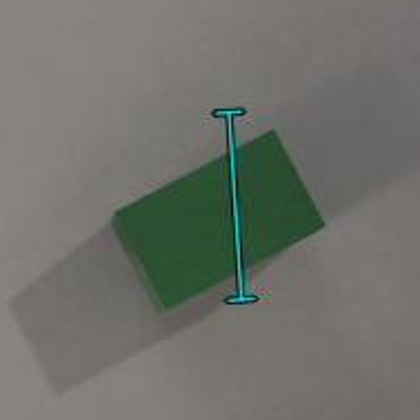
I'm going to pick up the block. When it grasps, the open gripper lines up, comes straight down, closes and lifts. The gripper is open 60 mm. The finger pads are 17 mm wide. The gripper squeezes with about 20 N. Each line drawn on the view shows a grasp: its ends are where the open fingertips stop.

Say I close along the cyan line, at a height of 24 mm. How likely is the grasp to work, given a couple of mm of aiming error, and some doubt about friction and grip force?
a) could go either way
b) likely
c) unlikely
b
